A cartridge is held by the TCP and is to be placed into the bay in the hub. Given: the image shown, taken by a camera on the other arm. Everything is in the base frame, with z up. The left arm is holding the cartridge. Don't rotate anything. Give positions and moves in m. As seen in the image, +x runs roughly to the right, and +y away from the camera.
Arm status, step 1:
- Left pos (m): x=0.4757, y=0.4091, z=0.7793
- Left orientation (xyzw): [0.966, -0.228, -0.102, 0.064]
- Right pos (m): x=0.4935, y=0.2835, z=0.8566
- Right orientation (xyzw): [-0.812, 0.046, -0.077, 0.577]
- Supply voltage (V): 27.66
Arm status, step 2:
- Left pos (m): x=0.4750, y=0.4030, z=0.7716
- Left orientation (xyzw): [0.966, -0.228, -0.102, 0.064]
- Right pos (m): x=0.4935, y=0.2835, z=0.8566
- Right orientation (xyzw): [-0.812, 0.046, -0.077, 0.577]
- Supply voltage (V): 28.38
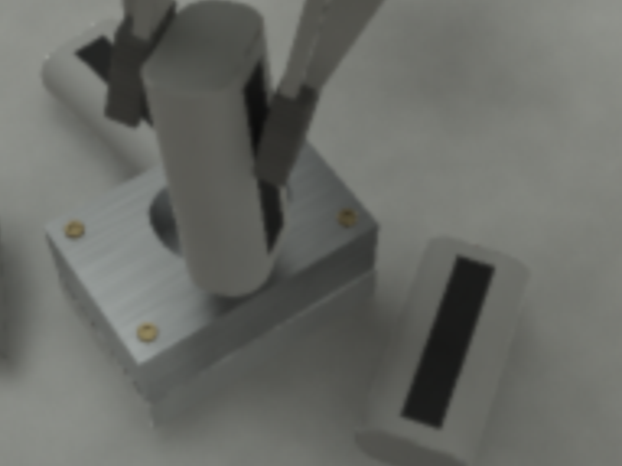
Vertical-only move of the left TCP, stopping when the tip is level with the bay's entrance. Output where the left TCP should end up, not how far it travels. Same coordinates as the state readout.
x=0.4750, y=0.4030, z=0.7603
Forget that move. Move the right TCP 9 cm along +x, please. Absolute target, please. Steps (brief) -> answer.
Now at x=0.4935, y=0.2835, z=0.8566
Move by x=0.0900, y=0.0000, z=0.0000
x: 0.4935 + 0.0900 = 0.5835
y: 0.2835 + 0.0000 = 0.2835
z: 0.8566 + 0.0000 = 0.8566
So: x=0.5835, y=0.2835, z=0.8566
